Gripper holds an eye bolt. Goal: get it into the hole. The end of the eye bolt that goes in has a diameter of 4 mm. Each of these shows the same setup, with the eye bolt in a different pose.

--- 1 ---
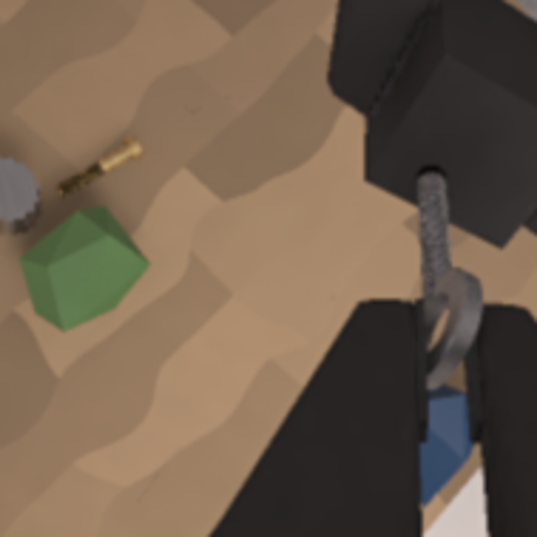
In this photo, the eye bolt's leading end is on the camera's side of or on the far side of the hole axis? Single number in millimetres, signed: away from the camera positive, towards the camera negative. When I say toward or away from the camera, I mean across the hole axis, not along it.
0.0
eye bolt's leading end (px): (431, 184)
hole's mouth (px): (430, 177)
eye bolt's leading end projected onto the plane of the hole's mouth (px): (430, 177)
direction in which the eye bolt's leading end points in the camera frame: [-0.05, -0.74, 0.67]
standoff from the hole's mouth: 1.6 mm

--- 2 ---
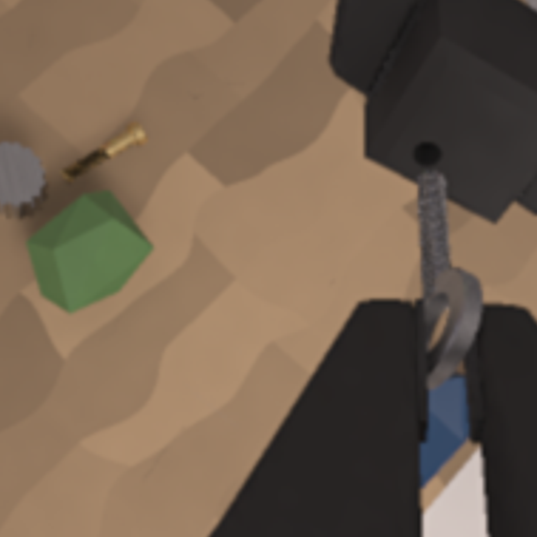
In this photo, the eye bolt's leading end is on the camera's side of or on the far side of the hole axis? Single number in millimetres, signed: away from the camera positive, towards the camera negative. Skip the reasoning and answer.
-2.0
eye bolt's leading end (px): (431, 182)
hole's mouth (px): (427, 154)
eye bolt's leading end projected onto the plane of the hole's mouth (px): (428, 141)
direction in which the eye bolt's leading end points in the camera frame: [-0.04, -0.75, 0.66]
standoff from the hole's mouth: 10.2 mm

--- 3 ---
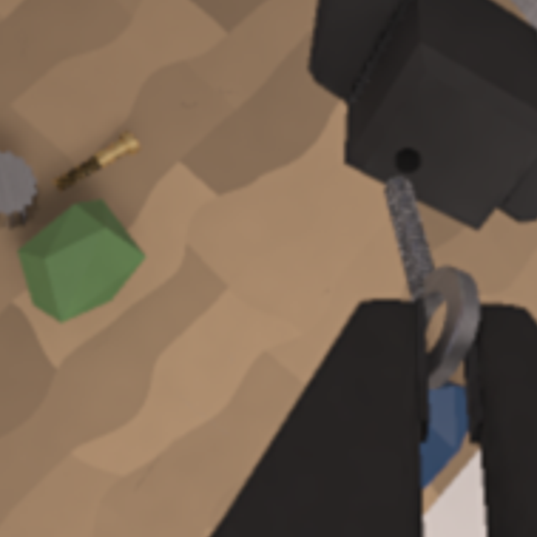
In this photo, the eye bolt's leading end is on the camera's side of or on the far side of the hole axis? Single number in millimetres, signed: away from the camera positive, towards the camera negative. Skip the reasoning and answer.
-1.4
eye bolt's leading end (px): (397, 189)
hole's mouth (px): (407, 161)
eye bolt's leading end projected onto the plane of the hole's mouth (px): (397, 152)
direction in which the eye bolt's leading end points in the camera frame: [-0.19, -0.72, 0.67]
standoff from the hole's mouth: 9.1 mm

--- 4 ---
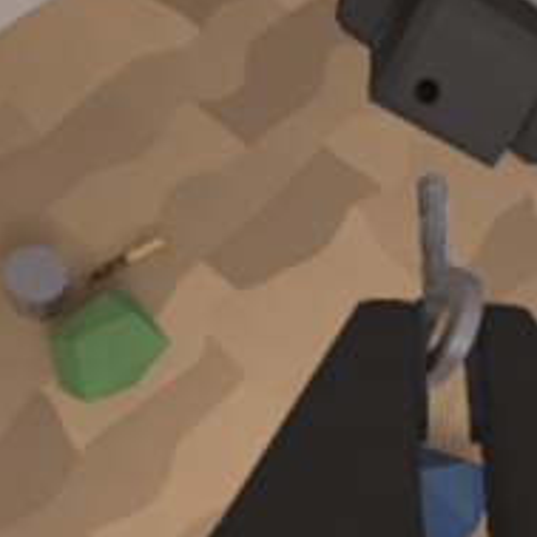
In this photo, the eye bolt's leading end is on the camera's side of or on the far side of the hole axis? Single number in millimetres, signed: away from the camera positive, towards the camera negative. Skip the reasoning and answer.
3.2
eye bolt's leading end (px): (431, 184)
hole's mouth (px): (427, 91)
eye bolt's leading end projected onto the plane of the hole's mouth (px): (422, 112)
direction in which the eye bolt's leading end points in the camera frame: [-0.05, -0.74, 0.67]
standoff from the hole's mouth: 28.8 mm

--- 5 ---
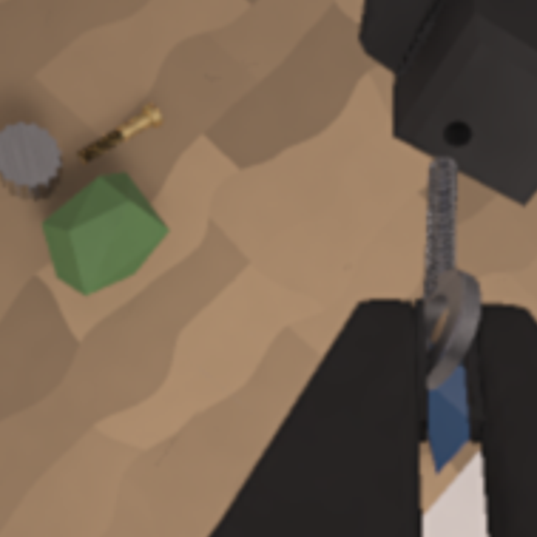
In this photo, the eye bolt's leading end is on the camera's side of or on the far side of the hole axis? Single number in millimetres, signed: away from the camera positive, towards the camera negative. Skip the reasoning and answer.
-1.7
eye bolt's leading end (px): (443, 167)
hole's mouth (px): (457, 134)
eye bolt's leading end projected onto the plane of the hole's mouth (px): (440, 125)
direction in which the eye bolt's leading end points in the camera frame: [0.02, -0.81, 0.59]
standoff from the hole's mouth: 10.5 mm

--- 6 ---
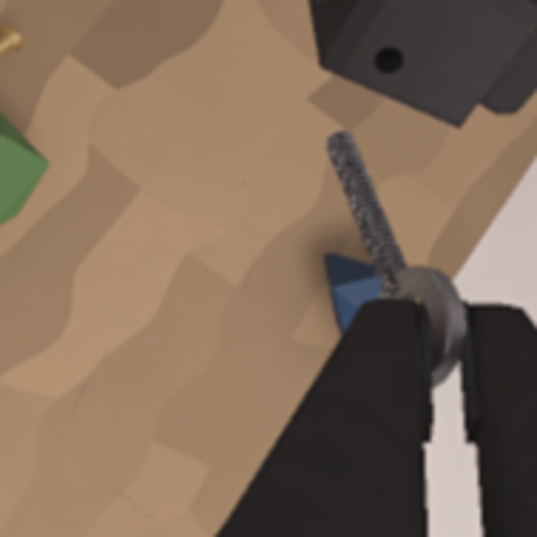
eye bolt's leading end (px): (338, 140)
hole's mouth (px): (389, 60)
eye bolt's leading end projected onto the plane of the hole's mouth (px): (326, 72)
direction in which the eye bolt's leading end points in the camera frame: [-0.35, -0.86, 0.36]
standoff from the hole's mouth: 14.7 mm

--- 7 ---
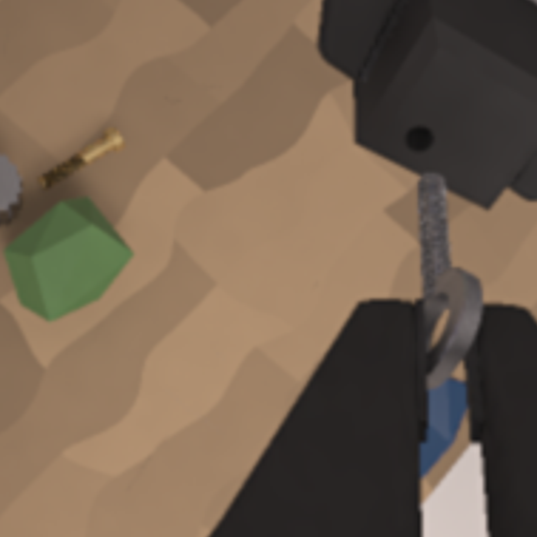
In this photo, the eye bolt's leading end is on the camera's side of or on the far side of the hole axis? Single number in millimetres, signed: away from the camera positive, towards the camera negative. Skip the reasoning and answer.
1.1
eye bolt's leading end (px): (431, 184)
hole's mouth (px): (419, 139)
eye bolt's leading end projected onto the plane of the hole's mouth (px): (426, 144)
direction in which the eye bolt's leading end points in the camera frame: [-0.05, -0.74, 0.67]
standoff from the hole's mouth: 10.1 mm

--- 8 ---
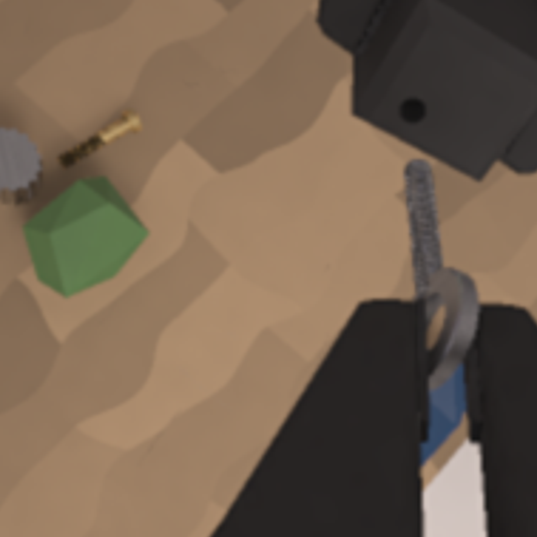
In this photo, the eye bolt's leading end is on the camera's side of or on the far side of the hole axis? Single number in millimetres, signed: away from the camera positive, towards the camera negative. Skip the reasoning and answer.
-2.3
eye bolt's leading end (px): (417, 169)
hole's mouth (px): (412, 110)
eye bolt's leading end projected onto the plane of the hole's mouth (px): (414, 96)
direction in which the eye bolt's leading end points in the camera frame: [-0.09, -0.80, 0.60]
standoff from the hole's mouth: 19.2 mm
